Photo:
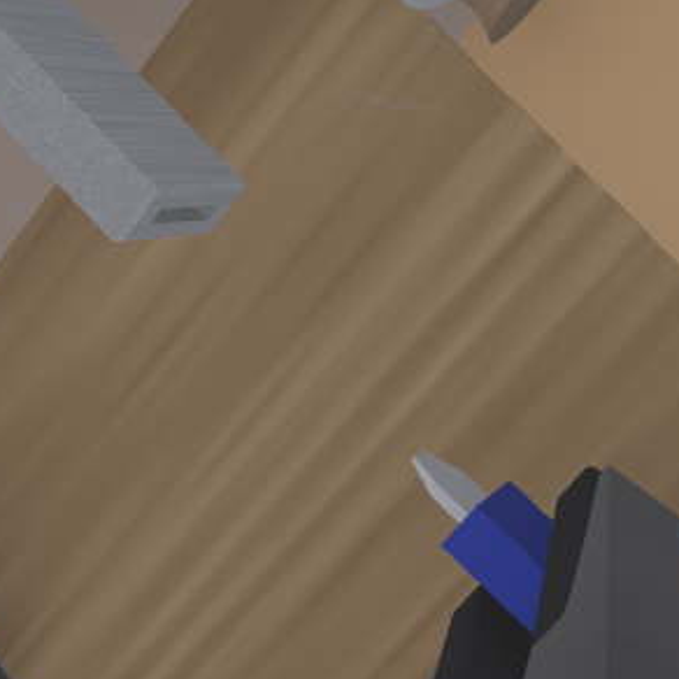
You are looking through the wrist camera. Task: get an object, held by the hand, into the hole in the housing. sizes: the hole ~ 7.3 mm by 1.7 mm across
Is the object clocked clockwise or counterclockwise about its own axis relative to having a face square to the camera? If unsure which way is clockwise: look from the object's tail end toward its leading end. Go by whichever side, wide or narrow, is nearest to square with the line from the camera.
Counterclockwise
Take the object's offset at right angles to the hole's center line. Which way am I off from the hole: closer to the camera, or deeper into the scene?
Deeper into the scene.
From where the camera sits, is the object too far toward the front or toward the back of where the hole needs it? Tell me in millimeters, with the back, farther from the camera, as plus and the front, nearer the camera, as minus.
+25.6 mm
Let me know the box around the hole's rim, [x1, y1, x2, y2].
[150, 205, 219, 224]
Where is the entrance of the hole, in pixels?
[185, 214]
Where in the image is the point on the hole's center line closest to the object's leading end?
[378, 413]
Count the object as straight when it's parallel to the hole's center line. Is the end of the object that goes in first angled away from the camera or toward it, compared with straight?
toward
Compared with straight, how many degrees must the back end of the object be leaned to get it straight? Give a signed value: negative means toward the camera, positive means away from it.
-3.5°
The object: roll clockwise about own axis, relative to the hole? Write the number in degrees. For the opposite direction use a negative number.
6.2
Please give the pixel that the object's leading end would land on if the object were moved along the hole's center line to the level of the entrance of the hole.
[261, 293]
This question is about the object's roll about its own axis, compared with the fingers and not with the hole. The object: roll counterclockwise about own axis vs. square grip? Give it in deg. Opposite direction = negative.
-6.2
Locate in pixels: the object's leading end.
[418, 455]
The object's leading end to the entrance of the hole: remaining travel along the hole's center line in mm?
23.9 mm
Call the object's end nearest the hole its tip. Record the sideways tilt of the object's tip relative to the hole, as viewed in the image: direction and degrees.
Left, 2.0°
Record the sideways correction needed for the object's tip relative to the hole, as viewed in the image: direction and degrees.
Right, 2.0°
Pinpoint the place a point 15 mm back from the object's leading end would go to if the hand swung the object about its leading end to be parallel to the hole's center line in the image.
[520, 561]
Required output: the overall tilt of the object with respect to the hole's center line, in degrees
4.0 deg
